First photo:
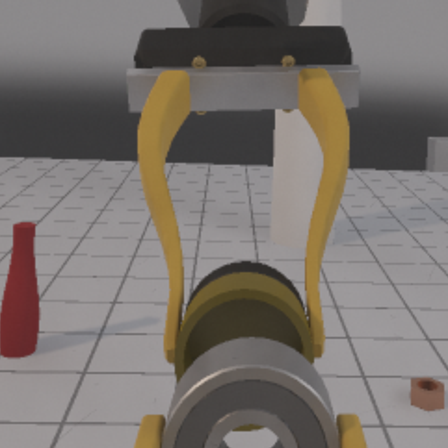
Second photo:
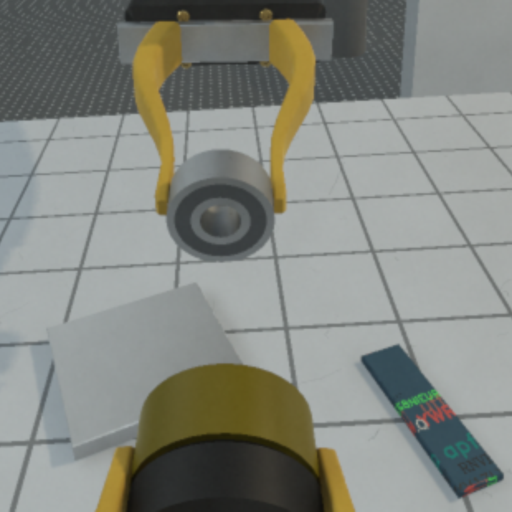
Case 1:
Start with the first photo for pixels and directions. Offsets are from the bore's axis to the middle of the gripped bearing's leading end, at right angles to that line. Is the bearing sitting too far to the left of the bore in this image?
No

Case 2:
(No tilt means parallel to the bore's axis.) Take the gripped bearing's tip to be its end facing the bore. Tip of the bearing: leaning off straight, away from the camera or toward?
Away

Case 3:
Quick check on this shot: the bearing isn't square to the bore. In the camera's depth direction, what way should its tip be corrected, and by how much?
Toward the camera, 3°

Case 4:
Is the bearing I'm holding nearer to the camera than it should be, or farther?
It's nearer than it should be.

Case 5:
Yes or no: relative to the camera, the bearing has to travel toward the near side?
No
